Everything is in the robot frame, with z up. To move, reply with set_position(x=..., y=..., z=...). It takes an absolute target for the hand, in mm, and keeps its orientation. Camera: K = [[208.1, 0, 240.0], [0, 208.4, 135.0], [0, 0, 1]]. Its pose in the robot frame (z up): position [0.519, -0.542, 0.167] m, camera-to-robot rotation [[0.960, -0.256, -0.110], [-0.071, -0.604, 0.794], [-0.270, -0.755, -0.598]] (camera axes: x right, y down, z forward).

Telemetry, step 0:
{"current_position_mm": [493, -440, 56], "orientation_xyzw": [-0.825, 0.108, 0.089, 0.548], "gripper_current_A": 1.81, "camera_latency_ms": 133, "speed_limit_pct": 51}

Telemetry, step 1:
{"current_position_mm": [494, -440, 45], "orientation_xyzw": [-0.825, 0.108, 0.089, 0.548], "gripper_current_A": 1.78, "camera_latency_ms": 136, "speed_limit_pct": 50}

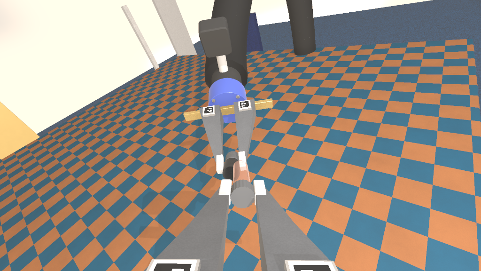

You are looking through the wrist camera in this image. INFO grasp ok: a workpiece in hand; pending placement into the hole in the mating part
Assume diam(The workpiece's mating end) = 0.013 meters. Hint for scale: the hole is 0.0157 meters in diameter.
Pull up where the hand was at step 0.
[493, -440, 56]

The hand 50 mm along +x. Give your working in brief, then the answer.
Now at [494, -440, 45]
Move by [50, 0, 0]
x: 494 + 50 = 544
y: -440 + 0 = -440
z: 45 + 0 = 45
Answer: set_position(x=544, y=-440, z=45)

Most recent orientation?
[-0.825, 0.108, 0.089, 0.548]
